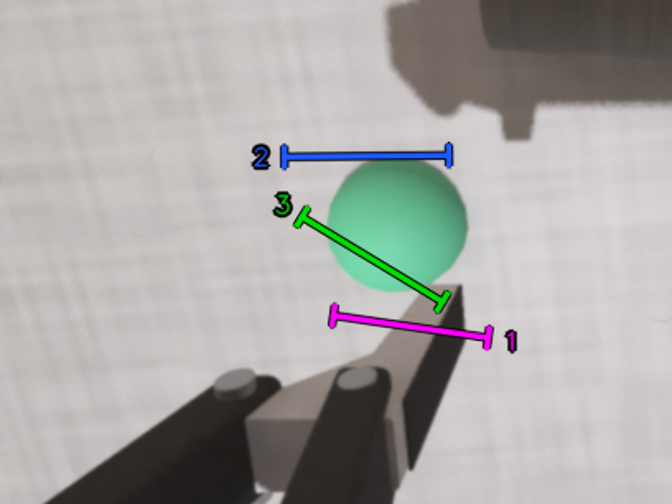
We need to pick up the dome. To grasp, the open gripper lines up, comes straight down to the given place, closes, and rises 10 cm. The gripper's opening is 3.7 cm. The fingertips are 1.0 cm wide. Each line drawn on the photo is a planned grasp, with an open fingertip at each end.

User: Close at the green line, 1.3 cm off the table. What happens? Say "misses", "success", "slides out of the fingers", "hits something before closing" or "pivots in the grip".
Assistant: slides out of the fingers
